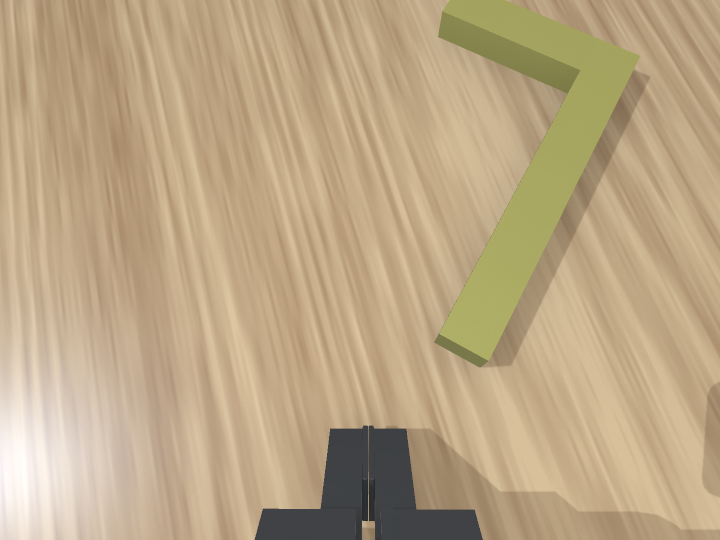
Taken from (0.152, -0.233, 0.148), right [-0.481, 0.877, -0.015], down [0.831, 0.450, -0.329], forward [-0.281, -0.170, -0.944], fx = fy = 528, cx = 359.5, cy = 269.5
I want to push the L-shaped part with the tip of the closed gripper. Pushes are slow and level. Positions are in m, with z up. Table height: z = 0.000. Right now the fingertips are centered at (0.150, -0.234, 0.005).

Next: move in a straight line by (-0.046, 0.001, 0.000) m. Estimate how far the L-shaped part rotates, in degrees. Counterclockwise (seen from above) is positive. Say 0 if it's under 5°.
0

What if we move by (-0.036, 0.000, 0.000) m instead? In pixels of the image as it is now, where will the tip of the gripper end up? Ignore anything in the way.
(430, 323)

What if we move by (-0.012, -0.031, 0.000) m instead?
(287, 346)

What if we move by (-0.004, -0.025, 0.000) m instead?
(293, 381)
